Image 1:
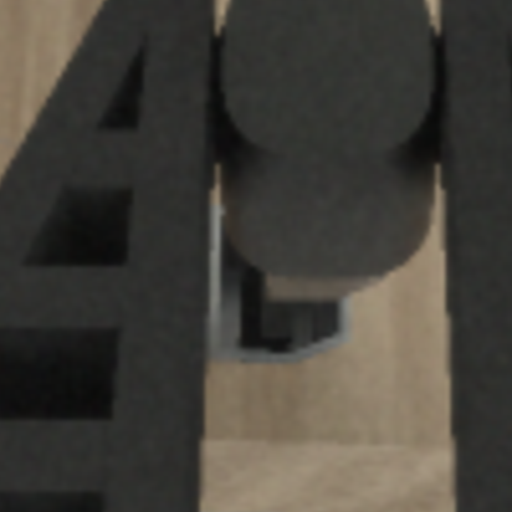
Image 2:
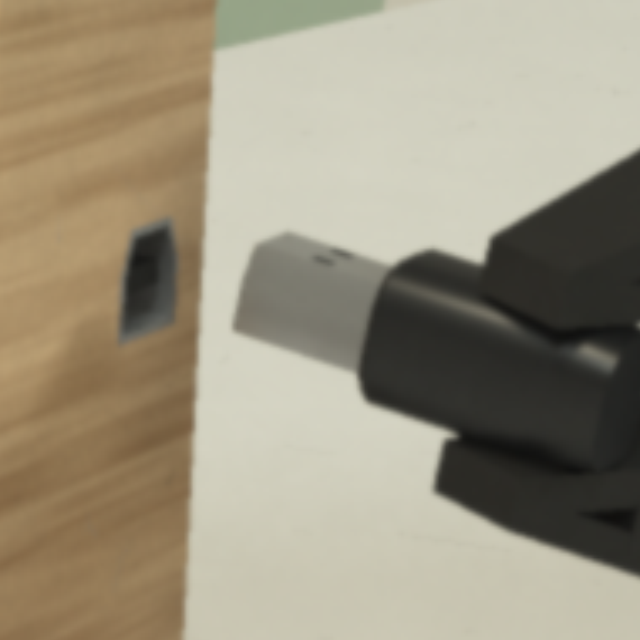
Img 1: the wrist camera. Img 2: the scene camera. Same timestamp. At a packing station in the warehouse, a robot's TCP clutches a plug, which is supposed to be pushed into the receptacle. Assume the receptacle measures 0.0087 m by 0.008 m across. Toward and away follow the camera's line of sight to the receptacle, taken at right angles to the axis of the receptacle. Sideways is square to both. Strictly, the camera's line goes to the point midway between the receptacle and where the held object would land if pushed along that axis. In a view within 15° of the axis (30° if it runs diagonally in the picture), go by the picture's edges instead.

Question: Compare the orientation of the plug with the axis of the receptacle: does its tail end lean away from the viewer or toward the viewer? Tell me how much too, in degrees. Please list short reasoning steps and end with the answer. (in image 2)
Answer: If it were straight, the plug would be seen about 65° from end-on
It's seen about 68° from end-on
Its tail end leans 68 - 65 = 3° away from the viewer, so its tip points toward the viewer
Answer: 3° away
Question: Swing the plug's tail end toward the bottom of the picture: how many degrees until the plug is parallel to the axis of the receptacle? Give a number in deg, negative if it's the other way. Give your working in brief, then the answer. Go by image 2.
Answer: Tip at x=261, y=279
30 mm back along its center line: x=603, y=393
If it were straight, that would be at x=611, y=334
The difference has a component of 59.8 px toward the bottom of the picture
At about 12.99 px/mm, that's 59.8 / 12.99 = 4.6 mm
Its tail end leans asin(4.6 / 30) = 9° that way, so its tip points toward the top of the picture
Answer: -9
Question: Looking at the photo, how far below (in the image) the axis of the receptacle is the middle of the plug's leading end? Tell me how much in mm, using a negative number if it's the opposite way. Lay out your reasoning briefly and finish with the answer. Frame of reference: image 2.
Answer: Tip at x=261, y=279, receptacle at x=148, y=279
Gap along the axis ≈ 10.2 mm
Pushed straight in, it lands at x=148, y=261
Its miss has a component of 17.7 px toward the top of the picture
Scale that way ≈ 12.28 px/mm
Offset = 17.7 / 12.28 = 1.4 mm
Answer: -1.4
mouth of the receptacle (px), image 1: x=279, y=283
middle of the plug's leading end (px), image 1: x=327, y=234
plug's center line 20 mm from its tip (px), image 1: x=327, y=128
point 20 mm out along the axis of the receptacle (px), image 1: x=328, y=189
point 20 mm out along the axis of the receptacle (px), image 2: x=372, y=315
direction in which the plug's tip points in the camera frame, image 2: [-0.85, -0.31, 0.42]
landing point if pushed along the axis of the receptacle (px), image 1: x=302, y=280
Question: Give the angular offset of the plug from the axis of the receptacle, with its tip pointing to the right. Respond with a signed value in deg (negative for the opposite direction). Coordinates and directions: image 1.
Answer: 8
